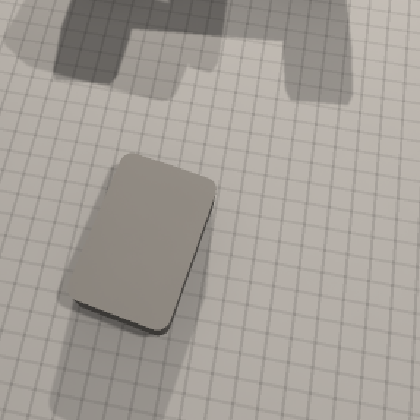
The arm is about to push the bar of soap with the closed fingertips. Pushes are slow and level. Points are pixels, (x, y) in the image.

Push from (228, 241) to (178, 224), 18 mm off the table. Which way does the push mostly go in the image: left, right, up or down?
left

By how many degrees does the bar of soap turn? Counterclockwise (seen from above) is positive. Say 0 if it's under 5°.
18
